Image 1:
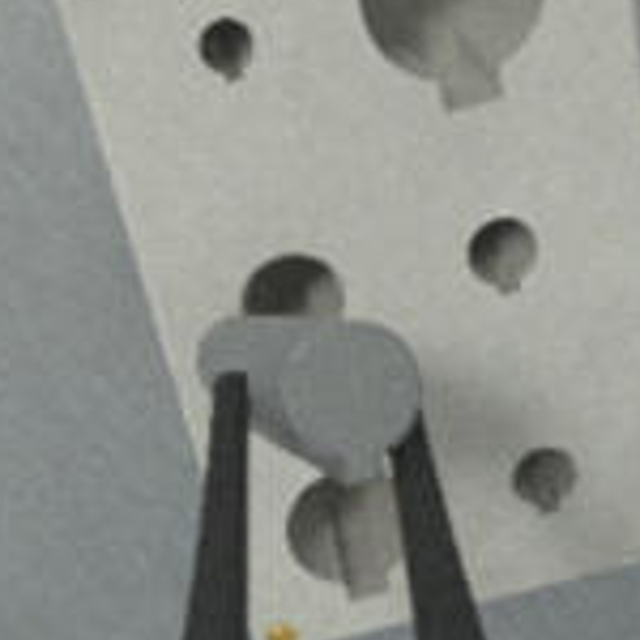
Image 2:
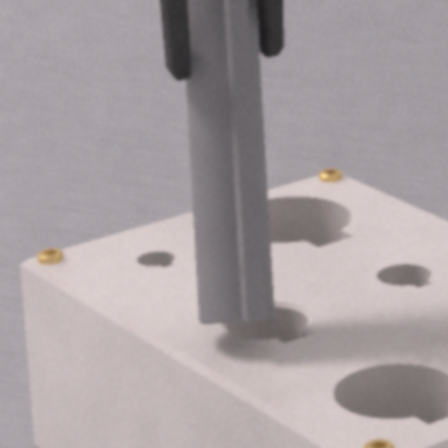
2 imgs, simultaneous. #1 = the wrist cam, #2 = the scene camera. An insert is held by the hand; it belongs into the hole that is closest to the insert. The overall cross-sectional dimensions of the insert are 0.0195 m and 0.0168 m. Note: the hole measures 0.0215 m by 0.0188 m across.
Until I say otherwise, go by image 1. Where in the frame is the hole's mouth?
(294, 306)
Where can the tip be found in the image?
(242, 361)
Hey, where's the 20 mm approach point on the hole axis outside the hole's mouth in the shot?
(305, 348)
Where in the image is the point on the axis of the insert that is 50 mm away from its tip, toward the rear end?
(297, 375)
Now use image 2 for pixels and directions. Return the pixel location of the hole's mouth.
(267, 320)
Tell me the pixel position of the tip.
(237, 321)
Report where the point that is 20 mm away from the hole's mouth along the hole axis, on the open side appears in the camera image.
(263, 237)
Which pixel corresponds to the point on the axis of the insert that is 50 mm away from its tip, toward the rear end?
(224, 95)
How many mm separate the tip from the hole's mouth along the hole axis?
5 mm
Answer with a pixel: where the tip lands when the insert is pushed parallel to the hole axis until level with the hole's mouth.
(238, 342)
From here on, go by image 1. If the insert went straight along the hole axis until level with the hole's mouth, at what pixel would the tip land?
(240, 350)
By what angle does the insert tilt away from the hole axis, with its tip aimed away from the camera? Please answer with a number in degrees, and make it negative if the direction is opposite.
19
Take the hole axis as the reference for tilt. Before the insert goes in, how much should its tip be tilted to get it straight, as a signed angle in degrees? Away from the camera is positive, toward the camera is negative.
-19°
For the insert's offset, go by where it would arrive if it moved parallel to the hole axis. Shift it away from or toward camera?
Toward
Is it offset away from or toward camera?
Away
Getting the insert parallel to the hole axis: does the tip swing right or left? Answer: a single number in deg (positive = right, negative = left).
10
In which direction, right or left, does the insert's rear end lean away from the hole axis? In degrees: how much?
right, 10°
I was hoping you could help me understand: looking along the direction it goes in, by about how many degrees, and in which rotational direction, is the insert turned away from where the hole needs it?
9° clockwise
